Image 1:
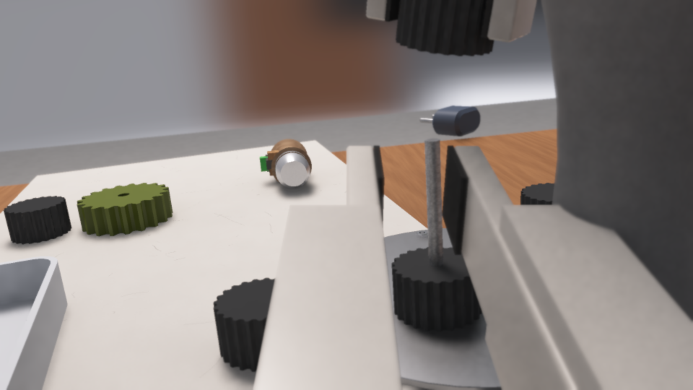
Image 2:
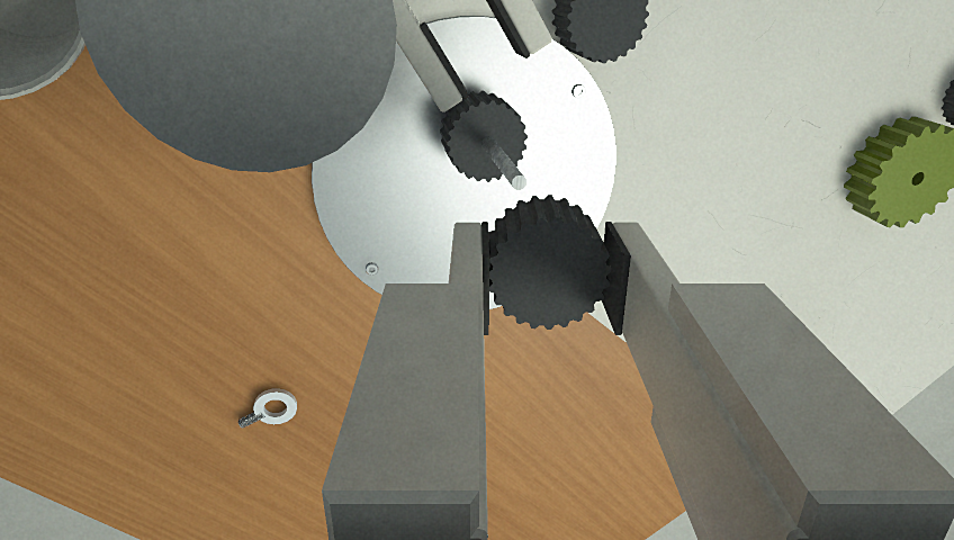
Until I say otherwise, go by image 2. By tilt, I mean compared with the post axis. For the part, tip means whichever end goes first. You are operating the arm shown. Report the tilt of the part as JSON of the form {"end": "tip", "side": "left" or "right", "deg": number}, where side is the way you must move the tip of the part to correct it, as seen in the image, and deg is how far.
{"end": "tip", "side": "left", "deg": 12}
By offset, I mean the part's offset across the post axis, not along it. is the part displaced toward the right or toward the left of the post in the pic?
toward the left
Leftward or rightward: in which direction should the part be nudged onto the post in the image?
Rightward
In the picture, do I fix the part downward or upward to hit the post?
Fix it upward in the picture.
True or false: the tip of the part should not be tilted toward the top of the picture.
False
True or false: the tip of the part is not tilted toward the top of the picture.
True
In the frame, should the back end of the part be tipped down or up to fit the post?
down
